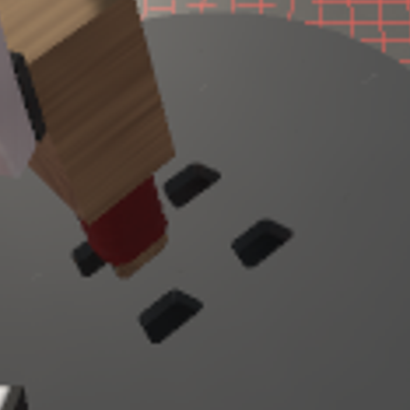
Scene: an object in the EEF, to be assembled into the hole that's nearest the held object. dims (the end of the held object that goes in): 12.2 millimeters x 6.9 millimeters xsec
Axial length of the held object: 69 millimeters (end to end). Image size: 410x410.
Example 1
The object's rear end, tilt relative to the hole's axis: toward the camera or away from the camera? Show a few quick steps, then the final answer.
If it were straight, the object would be seen about 38° from end-on
It's seen about 33° from end-on
Its rear end leans 38 - 33 = 5° toward the camera, so its tip points away from the camera
Answer: toward
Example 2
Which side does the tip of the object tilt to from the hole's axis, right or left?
right
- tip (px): [136, 255]
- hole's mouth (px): [168, 313]
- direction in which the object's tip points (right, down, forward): [0.04, 0.43, 0.90]
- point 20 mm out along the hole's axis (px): [153, 257]
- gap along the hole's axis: 20.1 mm
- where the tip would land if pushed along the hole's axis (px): [152, 312]
